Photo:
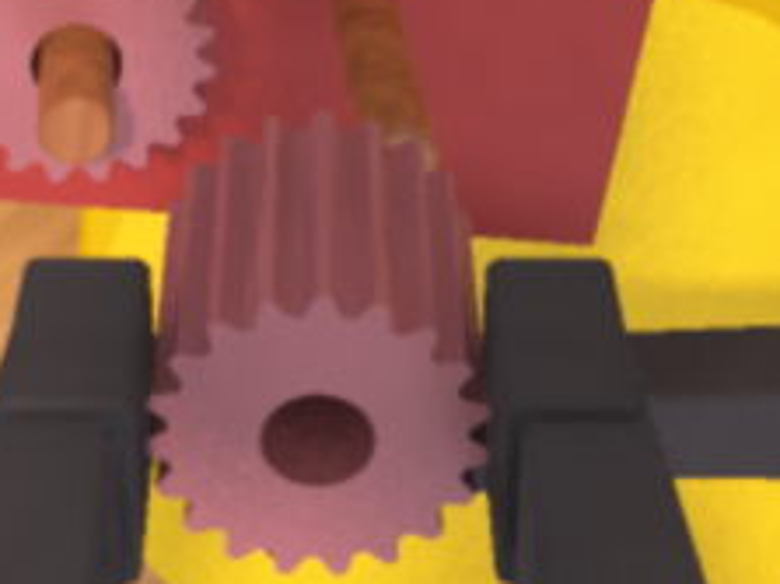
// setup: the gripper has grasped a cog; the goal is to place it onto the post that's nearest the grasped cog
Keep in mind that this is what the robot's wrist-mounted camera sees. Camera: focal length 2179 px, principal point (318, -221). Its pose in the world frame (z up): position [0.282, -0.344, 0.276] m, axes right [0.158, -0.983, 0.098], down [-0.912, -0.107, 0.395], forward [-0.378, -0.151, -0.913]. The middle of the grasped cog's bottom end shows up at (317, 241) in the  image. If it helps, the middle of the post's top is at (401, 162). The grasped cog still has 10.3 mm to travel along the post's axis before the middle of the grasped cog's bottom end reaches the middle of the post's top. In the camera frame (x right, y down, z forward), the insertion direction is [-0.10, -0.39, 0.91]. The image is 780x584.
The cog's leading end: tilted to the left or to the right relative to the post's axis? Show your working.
Leading end at (317, 241)
20 mm back along its center line: (317, 423)
If it were straight, that would be at (347, 423)
The difference has a component of 29.5 px to the left
At about 15.45 px/mm, that's 29.5 / 15.45 = 1.9 mm
Its tail end leans asin(1.9 / 20) = 5° that way, so its leading end points to the right
Answer: right
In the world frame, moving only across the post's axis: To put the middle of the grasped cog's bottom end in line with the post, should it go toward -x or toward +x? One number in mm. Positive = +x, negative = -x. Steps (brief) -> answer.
Move to the right ≈ 7.4 mm, along [0.33, -0.94, 0.00]
Move away from the viewer ≈ 1.7 mm, along [-0.94, -0.33, 0.00]
x: 7.4 × 0.33 + 1.7 × -0.94 = 0.8 mm
Answer: +0.8
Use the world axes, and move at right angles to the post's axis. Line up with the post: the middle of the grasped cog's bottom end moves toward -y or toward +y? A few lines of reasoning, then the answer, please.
Move to the right ≈ 7.4 mm, along [0.33, -0.94, 0.00]
Move away from the viewer ≈ 1.7 mm, along [-0.94, -0.33, 0.00]
y: 7.4 × -0.94 + 1.7 × -0.33 = -7.5 mm
Answer: -y
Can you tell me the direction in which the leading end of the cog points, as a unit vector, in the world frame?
[0.01, -0.10, -1.00]
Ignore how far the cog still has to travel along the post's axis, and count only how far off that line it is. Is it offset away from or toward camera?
Toward
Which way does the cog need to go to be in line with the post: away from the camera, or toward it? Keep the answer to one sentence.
It needs to go away from the camera.
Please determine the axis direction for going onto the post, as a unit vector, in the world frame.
[0.00, 0.00, -1.00]
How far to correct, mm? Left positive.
-7.4 mm
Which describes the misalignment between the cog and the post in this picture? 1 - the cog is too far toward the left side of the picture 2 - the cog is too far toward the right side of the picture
1
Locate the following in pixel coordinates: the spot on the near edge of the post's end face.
(396, 136)
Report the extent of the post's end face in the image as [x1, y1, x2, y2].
[370, 135, 432, 188]
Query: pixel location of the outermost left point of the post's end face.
(371, 168)
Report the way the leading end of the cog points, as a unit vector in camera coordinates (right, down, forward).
[0.00, -0.39, 0.92]
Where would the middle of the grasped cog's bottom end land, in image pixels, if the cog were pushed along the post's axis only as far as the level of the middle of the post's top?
(304, 163)
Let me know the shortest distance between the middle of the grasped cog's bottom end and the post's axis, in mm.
7.6 mm
